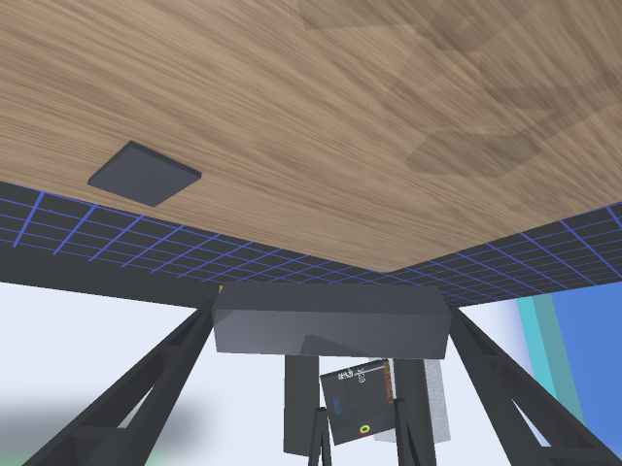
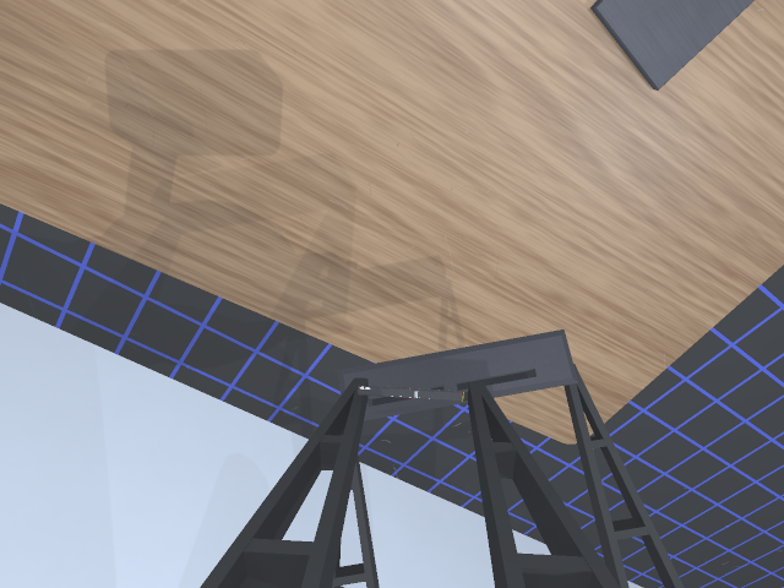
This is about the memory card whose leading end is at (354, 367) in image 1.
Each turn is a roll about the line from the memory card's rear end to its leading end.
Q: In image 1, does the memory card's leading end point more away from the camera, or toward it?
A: toward
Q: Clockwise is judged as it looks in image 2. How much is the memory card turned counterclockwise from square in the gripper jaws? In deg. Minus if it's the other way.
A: -2
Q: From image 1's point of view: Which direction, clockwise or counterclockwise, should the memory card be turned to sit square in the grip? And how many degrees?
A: clockwise, 2°
